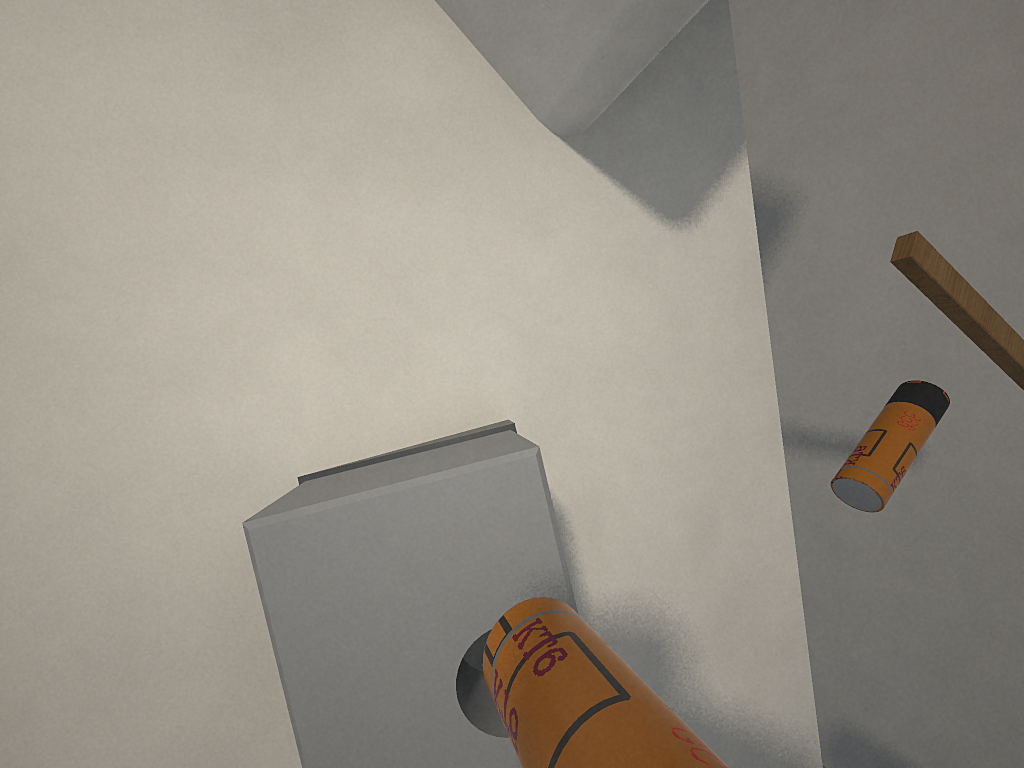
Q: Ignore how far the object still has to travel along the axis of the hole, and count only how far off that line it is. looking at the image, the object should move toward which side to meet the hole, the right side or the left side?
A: the left side

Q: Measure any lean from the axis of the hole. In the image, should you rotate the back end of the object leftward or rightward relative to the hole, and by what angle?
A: Leftward, 8.5°

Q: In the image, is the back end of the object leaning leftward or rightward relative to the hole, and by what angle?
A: Rightward, 8.5°

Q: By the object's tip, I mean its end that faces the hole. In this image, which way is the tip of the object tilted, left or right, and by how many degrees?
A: Left, 8.5 degrees

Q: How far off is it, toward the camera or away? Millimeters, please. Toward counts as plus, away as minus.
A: +9.1 mm

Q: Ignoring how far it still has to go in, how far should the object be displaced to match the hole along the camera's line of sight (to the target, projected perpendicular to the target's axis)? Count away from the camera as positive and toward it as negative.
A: +9.1 mm
